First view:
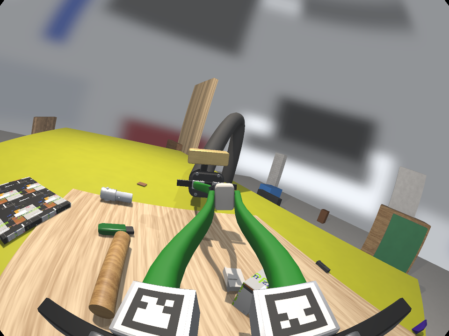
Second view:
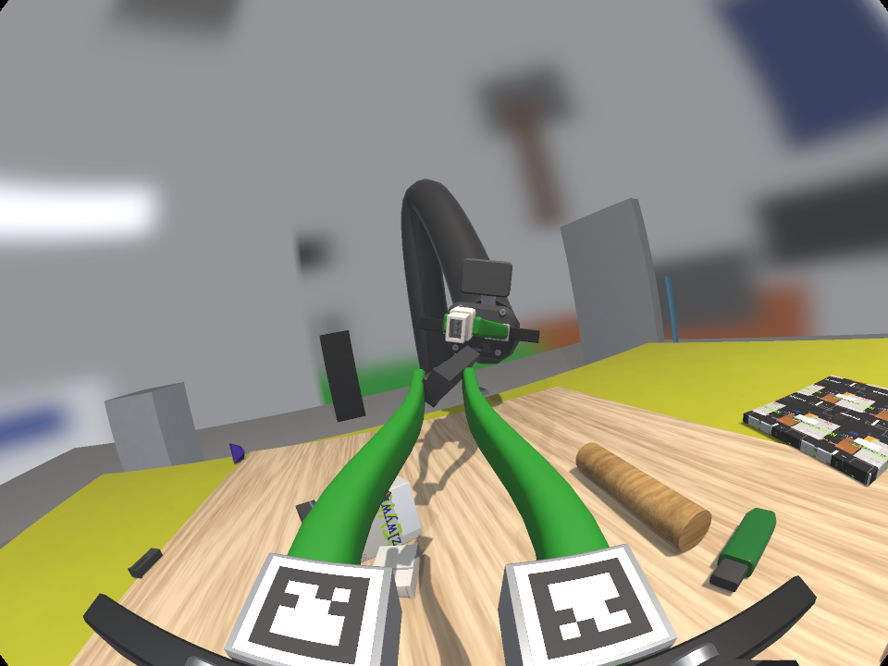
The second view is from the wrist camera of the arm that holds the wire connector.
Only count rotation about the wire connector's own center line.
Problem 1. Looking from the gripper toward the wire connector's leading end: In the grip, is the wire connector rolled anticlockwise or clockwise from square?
Clockwise
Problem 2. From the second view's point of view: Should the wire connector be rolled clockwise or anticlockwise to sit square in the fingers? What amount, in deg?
Anticlockwise, 30.3°
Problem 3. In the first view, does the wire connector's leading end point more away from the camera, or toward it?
Toward
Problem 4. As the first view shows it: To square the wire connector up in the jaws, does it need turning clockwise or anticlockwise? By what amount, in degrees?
Clockwise, 30.3°
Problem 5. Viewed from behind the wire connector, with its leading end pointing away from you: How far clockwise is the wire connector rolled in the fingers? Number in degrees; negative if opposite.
30.3
